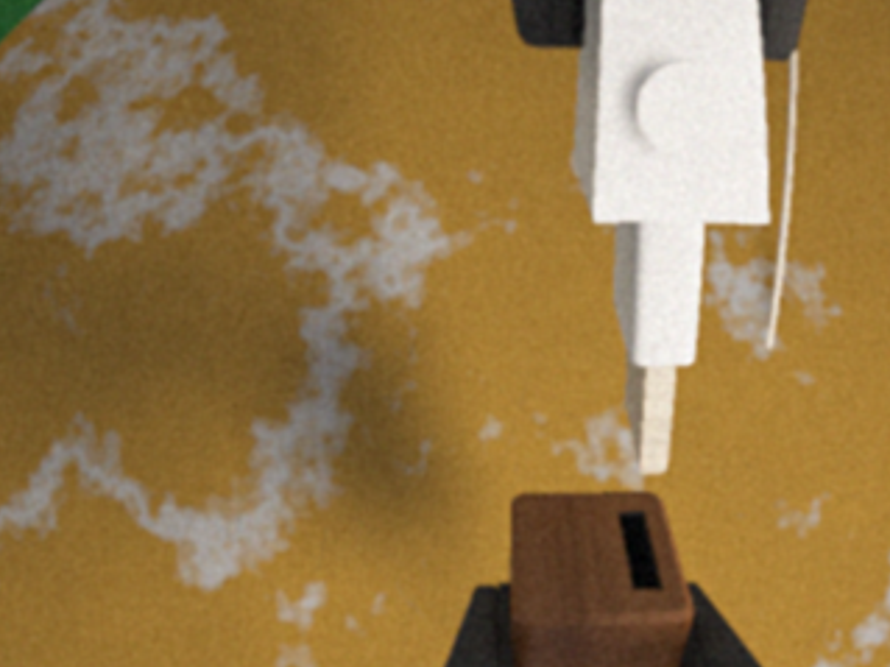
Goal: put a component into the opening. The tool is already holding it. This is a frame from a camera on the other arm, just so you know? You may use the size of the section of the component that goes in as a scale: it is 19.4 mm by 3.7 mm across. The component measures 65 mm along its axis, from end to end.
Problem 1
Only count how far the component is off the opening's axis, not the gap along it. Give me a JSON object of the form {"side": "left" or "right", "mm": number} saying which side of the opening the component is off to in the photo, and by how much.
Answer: {"side": "left", "mm": 1.8}
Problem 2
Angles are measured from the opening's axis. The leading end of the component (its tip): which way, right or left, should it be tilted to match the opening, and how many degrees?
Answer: Left, 3°
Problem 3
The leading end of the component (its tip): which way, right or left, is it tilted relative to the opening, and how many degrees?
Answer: Right, 3°
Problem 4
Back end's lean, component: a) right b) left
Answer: b
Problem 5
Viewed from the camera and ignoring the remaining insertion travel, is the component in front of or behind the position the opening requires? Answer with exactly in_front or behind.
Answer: in_front
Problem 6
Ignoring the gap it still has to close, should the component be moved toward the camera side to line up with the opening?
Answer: No
